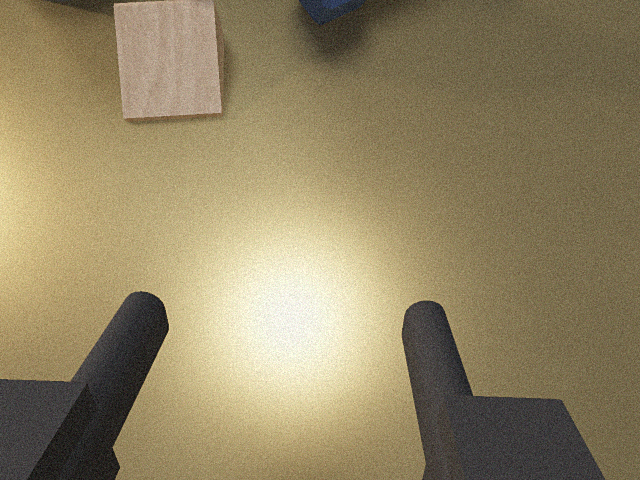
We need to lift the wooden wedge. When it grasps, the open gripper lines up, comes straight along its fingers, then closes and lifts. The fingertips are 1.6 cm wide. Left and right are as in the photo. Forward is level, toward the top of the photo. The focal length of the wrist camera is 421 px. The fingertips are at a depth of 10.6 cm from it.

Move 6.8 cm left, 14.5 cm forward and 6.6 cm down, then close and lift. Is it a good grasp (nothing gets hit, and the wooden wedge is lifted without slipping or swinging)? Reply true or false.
true

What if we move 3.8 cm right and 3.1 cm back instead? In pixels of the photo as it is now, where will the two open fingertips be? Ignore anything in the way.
[318, 448] and [576, 458]

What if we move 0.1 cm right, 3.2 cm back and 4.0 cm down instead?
[203, 434] and [388, 441]
